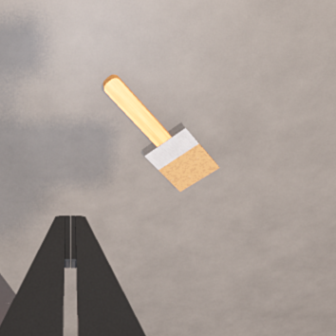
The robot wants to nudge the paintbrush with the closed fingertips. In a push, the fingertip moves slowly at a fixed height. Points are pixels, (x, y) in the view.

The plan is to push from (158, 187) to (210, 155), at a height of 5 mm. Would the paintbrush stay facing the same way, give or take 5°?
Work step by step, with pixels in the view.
In the view, it goes mostly right.
The center of mass is at (165, 142).
The push's line passes below the center of mass.
Pushing right, below the center of mass, turns it counterclockwise.
Answer: No
